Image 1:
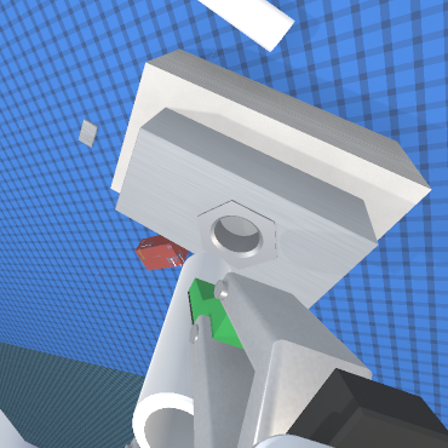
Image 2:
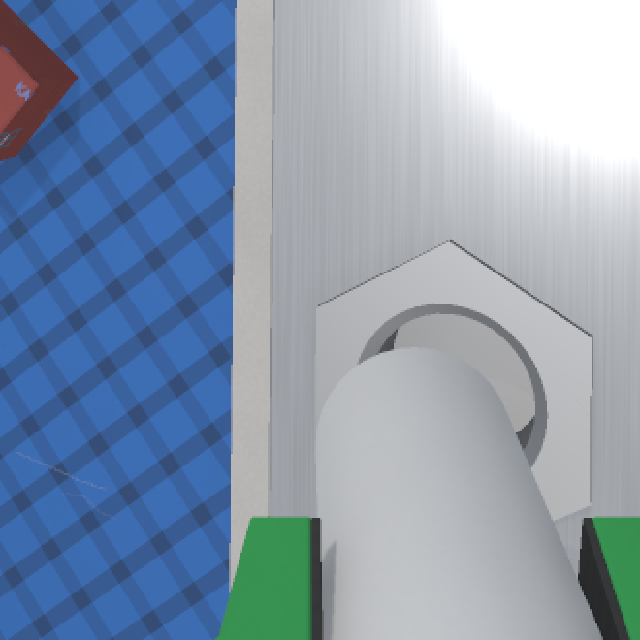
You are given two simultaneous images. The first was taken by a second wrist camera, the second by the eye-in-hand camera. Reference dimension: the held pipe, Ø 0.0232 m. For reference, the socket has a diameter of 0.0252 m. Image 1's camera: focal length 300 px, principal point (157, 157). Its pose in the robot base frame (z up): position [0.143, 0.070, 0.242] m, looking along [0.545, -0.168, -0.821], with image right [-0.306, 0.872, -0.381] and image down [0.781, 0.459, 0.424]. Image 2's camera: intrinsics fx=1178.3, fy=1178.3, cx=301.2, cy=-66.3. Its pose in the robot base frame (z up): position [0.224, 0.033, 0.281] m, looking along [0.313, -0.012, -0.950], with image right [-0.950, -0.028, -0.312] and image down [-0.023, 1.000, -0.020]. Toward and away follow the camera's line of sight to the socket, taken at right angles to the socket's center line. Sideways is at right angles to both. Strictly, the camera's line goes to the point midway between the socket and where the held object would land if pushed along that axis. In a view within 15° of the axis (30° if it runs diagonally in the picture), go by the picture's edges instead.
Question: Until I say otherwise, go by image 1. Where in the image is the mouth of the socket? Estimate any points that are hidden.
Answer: (235, 237)

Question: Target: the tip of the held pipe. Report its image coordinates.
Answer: (206, 276)

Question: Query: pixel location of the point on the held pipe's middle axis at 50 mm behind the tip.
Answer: (190, 367)

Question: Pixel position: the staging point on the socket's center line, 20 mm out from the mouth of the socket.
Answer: (229, 262)

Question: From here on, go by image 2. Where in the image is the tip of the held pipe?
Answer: (414, 445)

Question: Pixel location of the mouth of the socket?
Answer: (448, 402)

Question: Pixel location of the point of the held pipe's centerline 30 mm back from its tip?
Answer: (445, 588)

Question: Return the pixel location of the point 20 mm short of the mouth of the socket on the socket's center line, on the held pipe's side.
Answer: (418, 456)

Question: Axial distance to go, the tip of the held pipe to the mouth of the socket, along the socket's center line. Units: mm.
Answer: 38 mm

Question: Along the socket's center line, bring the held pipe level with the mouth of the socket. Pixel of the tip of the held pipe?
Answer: (470, 345)

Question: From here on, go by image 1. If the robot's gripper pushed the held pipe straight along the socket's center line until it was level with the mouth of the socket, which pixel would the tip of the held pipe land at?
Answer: (223, 225)

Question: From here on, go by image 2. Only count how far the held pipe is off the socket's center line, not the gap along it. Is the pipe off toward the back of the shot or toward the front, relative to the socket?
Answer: Toward the front

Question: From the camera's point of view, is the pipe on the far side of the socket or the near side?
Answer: The near side

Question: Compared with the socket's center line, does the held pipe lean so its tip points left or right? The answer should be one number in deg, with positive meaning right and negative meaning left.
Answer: -16.7

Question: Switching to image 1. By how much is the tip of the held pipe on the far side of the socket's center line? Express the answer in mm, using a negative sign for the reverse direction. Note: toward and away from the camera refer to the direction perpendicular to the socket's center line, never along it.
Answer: -5

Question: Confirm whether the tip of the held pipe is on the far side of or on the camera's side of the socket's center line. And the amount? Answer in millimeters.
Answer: Camera's side, 5 mm

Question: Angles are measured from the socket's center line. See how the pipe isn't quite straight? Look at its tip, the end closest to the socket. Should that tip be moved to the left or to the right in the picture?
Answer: Right

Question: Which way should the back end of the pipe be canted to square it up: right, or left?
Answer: It should be canted left.

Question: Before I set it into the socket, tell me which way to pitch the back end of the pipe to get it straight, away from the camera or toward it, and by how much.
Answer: Away from the camera by 17.6°

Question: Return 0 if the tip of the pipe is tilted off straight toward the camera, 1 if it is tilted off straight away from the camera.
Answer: 1
